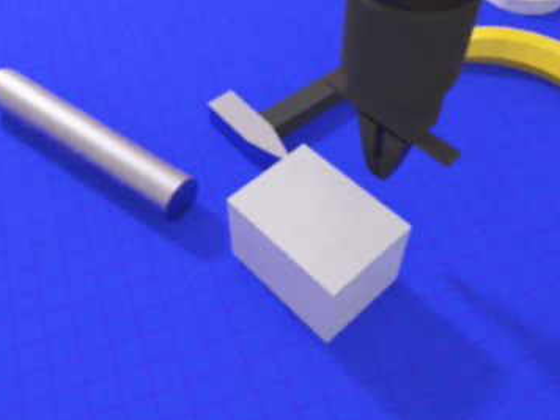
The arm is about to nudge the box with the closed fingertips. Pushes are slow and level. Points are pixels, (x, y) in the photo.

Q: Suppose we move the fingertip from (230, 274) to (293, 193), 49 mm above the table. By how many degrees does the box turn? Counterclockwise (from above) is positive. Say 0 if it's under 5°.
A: -37
